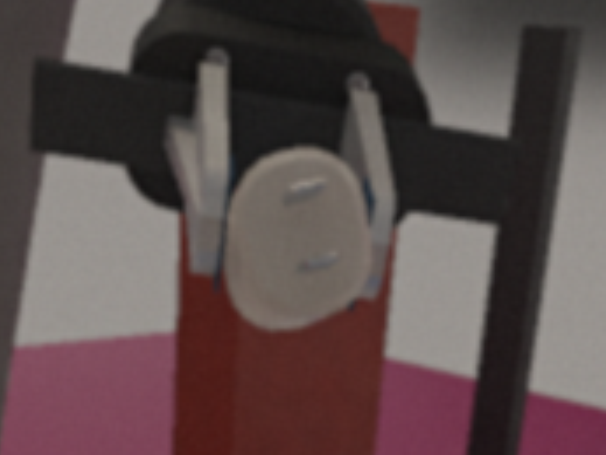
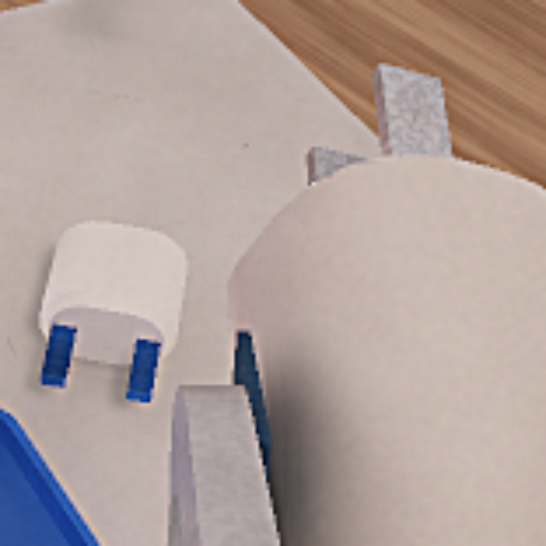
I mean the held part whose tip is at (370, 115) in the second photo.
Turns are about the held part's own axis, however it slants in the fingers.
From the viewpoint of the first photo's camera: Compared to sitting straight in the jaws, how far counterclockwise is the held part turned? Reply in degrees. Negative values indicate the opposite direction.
19

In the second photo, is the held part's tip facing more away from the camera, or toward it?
Away
